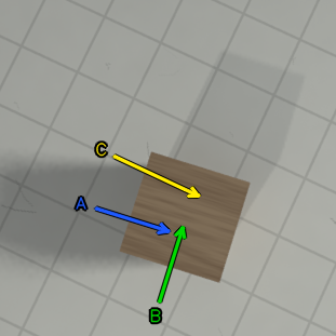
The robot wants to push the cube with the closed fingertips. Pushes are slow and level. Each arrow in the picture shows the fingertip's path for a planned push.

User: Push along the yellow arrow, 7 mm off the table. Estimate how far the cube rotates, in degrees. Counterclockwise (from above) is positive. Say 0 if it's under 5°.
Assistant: -23
